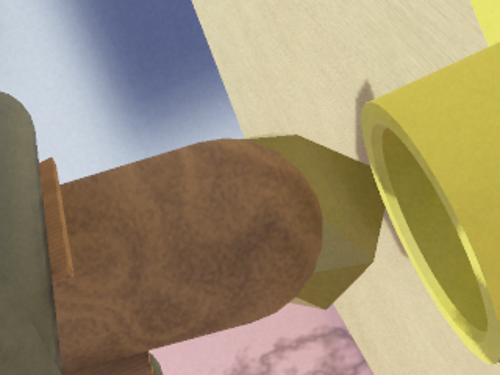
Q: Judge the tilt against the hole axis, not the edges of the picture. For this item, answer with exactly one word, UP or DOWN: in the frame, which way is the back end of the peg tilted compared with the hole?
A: UP

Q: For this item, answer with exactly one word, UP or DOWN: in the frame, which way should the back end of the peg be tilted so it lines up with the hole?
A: DOWN

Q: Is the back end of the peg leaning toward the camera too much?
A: Yes

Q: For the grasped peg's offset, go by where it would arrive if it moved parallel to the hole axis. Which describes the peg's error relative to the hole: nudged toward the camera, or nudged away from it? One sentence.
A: It's nudged away from the camera.

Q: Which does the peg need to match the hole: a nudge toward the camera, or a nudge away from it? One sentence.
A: It needs a nudge toward the camera.

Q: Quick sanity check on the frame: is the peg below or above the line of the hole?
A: Above
